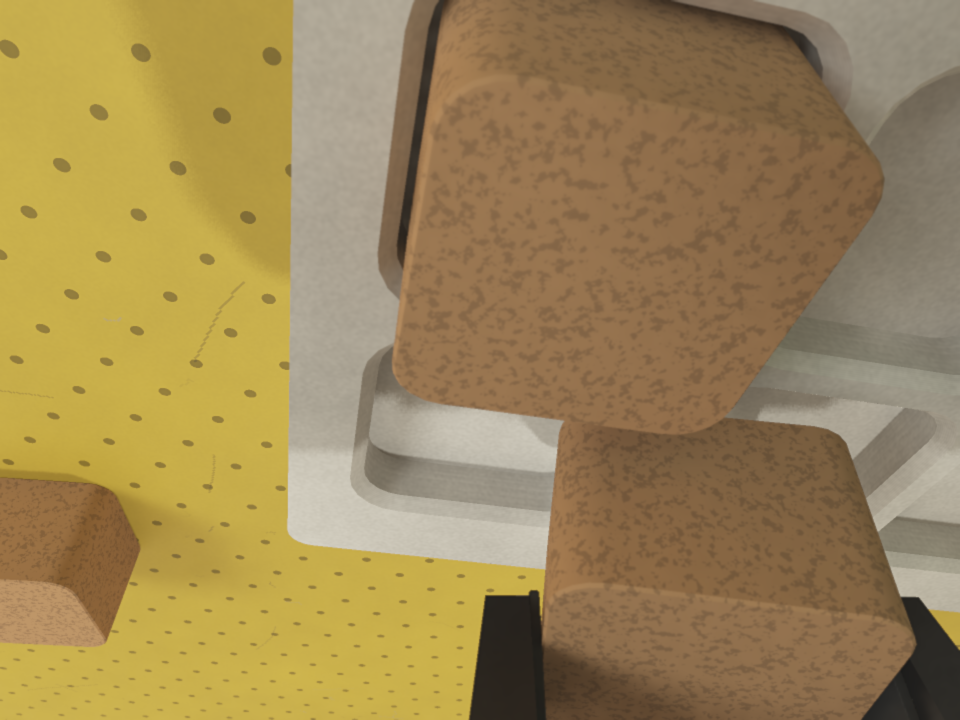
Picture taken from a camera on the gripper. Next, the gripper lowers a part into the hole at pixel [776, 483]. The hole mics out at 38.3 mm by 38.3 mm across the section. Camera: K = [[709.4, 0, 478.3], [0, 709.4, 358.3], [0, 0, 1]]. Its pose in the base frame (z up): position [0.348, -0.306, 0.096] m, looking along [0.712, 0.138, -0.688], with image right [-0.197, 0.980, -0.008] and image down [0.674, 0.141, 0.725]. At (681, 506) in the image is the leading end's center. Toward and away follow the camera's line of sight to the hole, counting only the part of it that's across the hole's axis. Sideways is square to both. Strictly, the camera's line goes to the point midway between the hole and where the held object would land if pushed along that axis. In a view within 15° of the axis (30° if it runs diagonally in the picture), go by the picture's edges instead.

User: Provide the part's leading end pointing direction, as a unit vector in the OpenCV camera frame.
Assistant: [0.14, -0.63, 0.76]
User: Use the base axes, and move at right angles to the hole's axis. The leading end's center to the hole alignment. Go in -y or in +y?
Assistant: +y
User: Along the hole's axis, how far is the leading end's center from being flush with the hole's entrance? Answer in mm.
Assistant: 10.8 mm
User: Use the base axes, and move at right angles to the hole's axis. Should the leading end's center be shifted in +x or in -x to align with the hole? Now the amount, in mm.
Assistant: 6.2 mm +x
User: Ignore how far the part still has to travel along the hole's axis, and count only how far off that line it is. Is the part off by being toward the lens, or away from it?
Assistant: Toward the lens, 16.8 mm.
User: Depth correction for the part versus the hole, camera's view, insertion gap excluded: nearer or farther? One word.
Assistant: farther
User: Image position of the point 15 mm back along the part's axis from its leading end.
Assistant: (691, 602)
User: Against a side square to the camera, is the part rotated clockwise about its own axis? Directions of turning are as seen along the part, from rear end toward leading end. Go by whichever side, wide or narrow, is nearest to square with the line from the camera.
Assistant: Yes
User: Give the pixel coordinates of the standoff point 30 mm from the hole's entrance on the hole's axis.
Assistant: (840, 676)
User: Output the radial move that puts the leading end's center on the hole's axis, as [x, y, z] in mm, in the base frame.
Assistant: [6.2, 20.9, 0.0]
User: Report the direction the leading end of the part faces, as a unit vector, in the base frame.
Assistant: [0.09, 0.15, -0.98]
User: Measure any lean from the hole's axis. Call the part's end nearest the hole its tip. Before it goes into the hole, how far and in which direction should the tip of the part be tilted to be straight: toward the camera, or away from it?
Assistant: 9° toward the camera
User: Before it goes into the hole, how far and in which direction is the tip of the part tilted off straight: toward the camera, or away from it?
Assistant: 9° away from the camera
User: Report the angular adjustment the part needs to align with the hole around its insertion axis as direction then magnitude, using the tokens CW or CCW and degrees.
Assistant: CW 12
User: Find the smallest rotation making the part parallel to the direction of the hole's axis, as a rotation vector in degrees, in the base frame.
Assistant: [-9, 5, 0]
